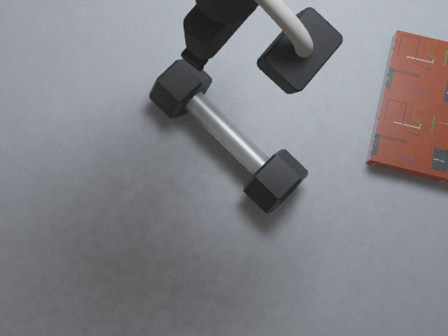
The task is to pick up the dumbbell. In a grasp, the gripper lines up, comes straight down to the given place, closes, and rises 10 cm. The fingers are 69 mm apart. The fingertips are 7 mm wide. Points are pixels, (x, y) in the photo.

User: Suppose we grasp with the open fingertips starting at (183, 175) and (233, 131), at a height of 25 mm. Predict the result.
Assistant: A finger hits the dumbbell on the way in.
